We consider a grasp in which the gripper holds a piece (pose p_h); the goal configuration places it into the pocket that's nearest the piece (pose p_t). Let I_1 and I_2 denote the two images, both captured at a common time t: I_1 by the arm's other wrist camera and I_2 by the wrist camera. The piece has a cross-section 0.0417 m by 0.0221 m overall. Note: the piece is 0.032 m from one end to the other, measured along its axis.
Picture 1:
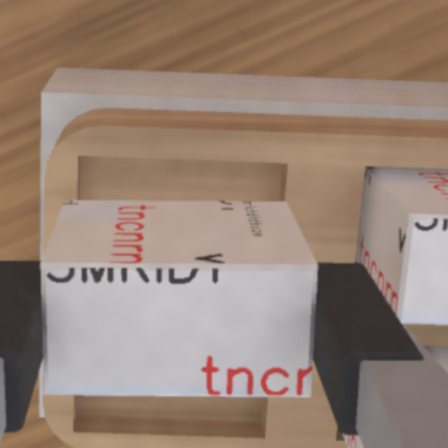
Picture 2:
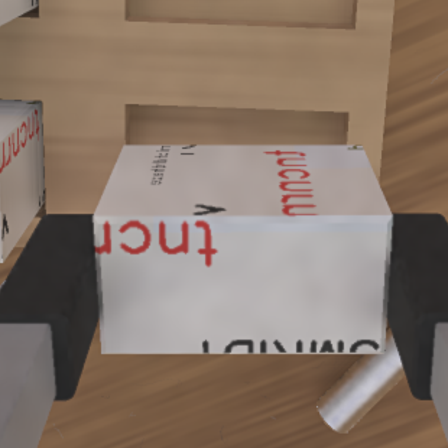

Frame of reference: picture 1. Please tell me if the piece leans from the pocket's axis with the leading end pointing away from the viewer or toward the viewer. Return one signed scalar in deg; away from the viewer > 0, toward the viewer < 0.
1

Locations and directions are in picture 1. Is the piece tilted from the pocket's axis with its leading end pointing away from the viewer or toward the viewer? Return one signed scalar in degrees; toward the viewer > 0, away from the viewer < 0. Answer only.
-1

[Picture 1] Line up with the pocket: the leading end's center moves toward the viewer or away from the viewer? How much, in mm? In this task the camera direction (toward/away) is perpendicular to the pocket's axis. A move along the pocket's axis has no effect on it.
0.3 mm toward

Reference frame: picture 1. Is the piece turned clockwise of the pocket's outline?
No.

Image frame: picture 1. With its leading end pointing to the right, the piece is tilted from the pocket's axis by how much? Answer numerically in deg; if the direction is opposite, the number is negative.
1
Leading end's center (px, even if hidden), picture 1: (174, 254)
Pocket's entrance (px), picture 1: (180, 215)
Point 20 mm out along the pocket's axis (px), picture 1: (184, 251)
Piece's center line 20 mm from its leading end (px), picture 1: (176, 298)
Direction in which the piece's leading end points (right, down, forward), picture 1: [0.01, -0.22, 0.98]
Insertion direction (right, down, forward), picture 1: [0.00, -0.24, 0.97]
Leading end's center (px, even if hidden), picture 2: (242, 201)
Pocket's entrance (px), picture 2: (235, 167)
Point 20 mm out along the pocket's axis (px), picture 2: (232, 203)
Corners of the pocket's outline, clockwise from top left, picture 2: (125, 103), (349, 112), (340, 229), (125, 221)
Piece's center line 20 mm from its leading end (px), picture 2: (242, 251)
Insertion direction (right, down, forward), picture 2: [0.01, -0.28, 0.96]
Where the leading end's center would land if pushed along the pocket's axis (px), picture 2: (244, 165)
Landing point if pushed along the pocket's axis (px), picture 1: (171, 217)
